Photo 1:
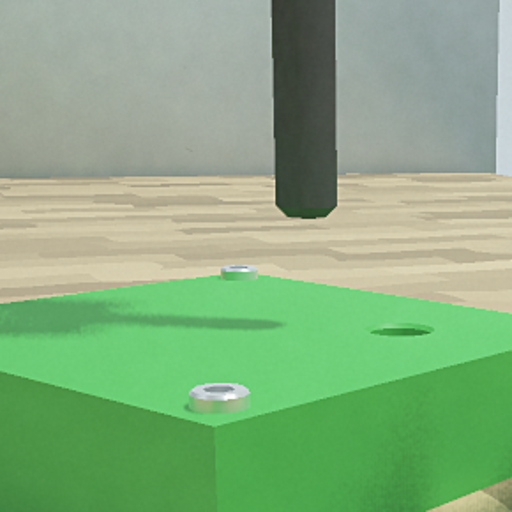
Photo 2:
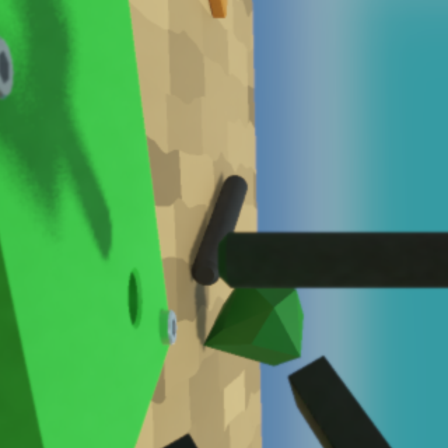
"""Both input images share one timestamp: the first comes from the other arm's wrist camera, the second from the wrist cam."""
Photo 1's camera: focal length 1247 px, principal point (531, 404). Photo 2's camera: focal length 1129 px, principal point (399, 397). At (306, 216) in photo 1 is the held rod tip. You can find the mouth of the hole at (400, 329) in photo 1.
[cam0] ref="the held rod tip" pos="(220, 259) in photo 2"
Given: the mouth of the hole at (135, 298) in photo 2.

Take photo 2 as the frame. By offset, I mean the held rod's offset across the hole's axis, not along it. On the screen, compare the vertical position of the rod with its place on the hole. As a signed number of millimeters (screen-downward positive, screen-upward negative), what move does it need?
+5.8 mm
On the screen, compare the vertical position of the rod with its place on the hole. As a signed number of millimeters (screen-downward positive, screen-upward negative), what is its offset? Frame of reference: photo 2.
-5.8 mm
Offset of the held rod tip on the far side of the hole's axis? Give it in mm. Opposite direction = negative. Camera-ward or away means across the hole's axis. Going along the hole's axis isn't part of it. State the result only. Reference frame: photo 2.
-11.2
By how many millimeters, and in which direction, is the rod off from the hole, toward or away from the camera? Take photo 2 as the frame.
11.2 mm toward the camera
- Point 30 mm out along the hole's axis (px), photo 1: (400, 107)
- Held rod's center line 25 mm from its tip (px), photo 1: (303, 23)
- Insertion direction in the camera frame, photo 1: [-0.03, 0.97, 0.25]
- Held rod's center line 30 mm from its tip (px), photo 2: (424, 259)
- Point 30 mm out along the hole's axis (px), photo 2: (326, 298)
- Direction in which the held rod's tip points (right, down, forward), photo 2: [-1.00, 0.00, 0.00]
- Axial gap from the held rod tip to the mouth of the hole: 15.2 mm
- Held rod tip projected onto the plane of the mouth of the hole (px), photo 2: (116, 259)
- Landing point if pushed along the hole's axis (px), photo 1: (308, 327)
